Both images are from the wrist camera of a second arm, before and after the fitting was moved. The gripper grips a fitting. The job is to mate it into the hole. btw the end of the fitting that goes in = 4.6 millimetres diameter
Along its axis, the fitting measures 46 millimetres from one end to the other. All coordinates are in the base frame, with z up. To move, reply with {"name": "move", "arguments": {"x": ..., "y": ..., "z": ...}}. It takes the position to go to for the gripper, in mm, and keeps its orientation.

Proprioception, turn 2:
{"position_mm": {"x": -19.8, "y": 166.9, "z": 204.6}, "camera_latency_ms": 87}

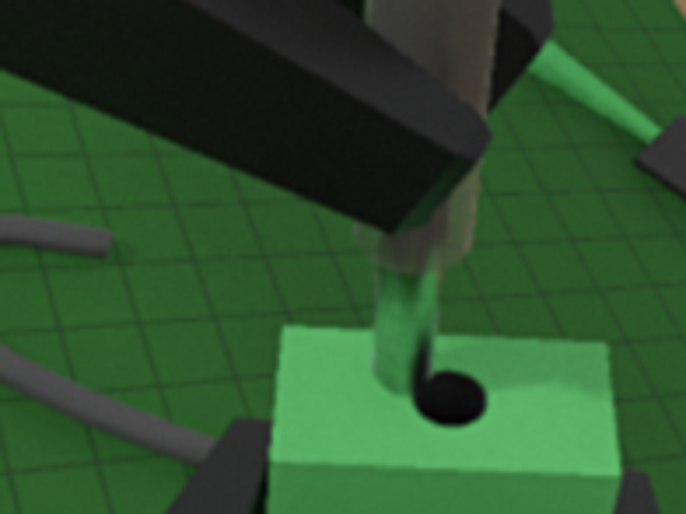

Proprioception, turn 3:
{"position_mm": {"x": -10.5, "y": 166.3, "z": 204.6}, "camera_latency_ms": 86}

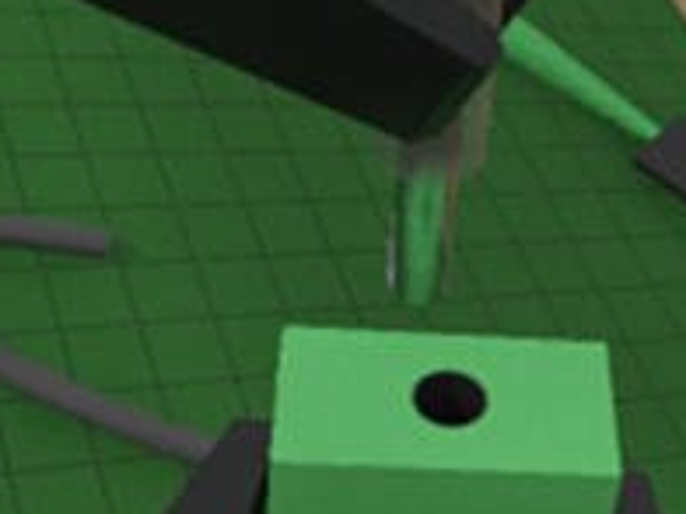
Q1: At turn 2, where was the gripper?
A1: {"x": -19.8, "y": 166.9, "z": 204.6}
